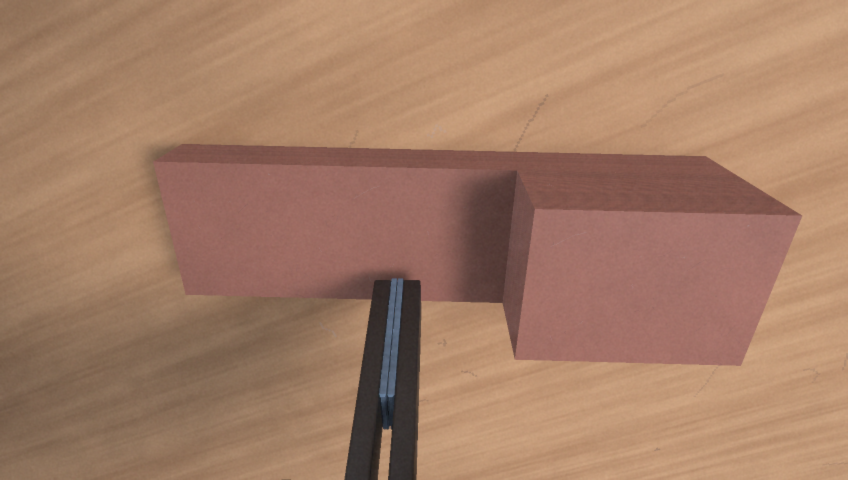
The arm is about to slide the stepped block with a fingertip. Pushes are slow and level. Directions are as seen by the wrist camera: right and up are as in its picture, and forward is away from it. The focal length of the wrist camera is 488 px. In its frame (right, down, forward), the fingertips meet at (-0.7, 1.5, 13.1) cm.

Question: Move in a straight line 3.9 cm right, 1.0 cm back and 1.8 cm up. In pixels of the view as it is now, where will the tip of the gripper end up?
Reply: (551, 228)

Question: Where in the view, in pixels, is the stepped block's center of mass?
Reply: (502, 240)

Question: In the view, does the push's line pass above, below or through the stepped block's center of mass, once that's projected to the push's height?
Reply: Through it

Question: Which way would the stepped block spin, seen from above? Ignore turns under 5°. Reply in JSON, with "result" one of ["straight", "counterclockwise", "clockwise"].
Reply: {"result": "straight"}
